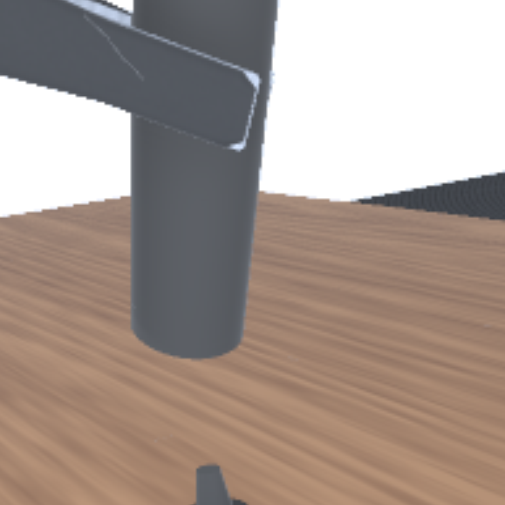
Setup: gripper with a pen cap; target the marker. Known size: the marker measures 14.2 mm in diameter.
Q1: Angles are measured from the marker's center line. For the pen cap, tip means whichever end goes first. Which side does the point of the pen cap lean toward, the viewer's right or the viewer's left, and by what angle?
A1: The viewer's left, 11°

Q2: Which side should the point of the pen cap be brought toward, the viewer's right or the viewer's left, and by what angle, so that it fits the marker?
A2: The viewer's right, 11°

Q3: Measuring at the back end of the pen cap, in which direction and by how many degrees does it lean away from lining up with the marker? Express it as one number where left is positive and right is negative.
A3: -11°

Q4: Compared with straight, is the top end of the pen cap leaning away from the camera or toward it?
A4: Toward
